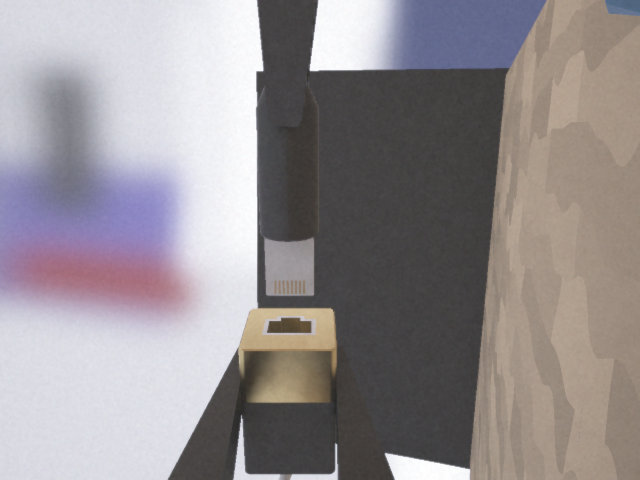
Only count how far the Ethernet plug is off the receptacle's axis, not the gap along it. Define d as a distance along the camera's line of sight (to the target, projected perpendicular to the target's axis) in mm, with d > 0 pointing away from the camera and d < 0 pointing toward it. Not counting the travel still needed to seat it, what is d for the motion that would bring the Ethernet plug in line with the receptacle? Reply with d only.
12

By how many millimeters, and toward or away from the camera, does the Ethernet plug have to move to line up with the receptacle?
12 mm away from the camera.

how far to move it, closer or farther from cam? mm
farther, 12 mm
